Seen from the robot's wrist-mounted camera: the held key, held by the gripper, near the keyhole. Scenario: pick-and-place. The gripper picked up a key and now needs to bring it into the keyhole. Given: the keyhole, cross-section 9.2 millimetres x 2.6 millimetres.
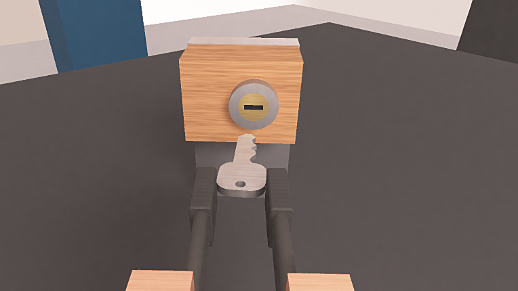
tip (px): x=248, y=136
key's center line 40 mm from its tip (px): x=240, y=187
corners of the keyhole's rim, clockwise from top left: x=244, y=104, x=263, y=105, x=262, y=110, x=244, y=109
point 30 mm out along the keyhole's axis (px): x=252, y=136
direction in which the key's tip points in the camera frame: [0.11, -0.55, 0.83]
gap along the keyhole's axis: 16 mm
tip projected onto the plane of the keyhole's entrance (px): x=249, y=121
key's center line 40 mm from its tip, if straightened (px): x=245, y=187
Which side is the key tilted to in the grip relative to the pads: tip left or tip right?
right
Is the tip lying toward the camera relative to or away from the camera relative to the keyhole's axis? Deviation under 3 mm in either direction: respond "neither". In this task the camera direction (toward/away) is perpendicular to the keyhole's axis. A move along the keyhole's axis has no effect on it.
away
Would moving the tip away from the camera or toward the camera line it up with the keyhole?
toward
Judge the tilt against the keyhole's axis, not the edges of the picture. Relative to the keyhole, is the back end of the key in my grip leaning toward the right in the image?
No
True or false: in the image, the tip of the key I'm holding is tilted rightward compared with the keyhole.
True
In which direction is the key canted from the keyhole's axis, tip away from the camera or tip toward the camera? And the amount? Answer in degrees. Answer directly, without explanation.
toward, 1°
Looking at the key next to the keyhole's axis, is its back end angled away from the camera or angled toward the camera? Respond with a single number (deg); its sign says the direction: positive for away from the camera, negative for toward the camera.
1
